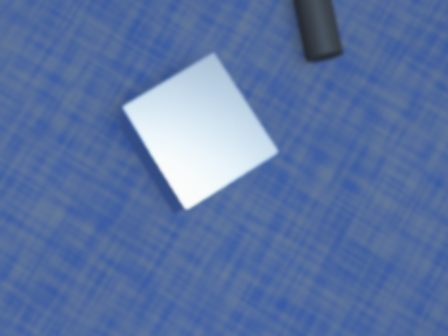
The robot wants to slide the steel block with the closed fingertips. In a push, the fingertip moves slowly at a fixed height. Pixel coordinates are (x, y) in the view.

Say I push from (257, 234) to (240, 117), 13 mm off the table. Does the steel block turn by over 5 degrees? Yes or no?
Yes
